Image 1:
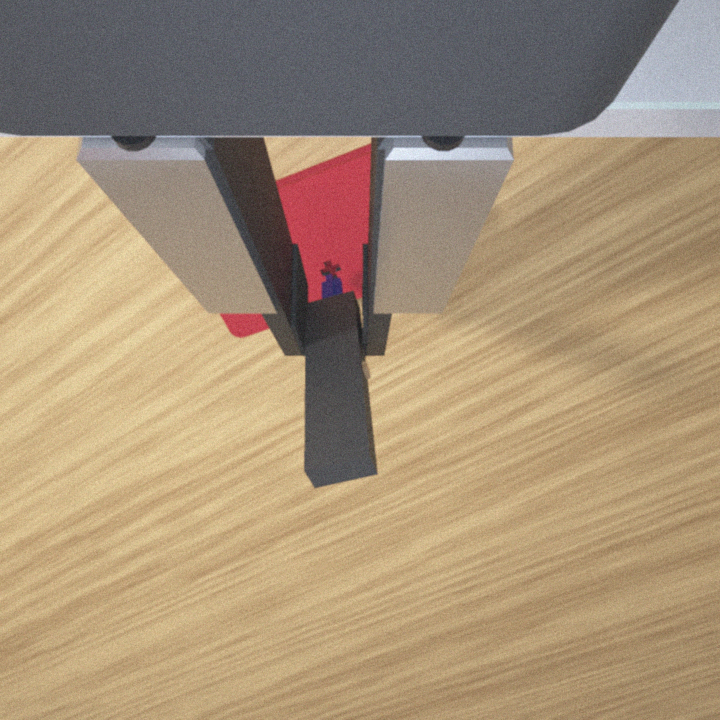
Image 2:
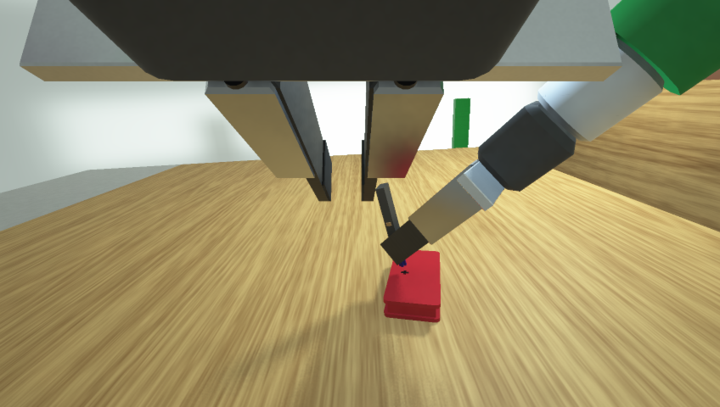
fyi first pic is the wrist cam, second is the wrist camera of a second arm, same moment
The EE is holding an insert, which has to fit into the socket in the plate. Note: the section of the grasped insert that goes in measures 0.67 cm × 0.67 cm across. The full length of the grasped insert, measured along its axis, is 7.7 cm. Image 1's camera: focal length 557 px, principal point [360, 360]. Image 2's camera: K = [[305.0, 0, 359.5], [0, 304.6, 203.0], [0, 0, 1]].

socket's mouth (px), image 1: [330, 270]
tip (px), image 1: [331, 282]
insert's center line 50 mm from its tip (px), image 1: [337, 389]
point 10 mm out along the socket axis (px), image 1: [329, 281]
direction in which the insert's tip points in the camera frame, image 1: [-0.07, -0.69, 0.72]
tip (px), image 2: [403, 265]
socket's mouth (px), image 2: [404, 272]
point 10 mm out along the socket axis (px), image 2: [404, 262]
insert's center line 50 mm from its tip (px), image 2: [389, 215]
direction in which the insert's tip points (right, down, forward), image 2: [0.27, 0.93, 0.26]
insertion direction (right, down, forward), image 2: [0.06, 0.94, 0.33]
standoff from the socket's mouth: 7 mm
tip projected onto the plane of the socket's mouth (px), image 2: [403, 272]
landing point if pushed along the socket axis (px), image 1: [332, 273]
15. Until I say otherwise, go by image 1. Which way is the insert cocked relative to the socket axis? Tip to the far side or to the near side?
near side
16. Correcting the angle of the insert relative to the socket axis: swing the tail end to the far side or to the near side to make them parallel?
near side
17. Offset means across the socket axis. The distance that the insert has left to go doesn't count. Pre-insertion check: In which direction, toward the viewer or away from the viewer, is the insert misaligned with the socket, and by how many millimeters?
Away from the viewer, 1 mm
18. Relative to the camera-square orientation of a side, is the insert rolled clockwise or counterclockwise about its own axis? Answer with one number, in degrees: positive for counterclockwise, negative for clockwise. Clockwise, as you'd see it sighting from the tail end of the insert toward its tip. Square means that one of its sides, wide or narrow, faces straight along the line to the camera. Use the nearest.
15
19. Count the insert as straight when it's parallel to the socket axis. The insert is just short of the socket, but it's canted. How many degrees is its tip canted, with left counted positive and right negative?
+6°
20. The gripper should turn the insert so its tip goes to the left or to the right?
So the tip goes to the right.
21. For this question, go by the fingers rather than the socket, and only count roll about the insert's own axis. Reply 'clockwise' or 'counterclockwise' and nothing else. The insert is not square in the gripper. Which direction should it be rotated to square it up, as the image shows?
clockwise
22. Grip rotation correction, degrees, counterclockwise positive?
-16°
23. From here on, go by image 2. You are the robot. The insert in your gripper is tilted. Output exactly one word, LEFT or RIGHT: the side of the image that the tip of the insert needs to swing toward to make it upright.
LEFT
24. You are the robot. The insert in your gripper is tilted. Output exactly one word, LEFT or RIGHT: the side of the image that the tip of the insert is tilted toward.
RIGHT
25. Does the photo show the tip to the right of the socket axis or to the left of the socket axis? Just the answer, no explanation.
left
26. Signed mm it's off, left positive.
1 mm
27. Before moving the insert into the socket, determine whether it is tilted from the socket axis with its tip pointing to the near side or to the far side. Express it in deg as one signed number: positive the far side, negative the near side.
-2
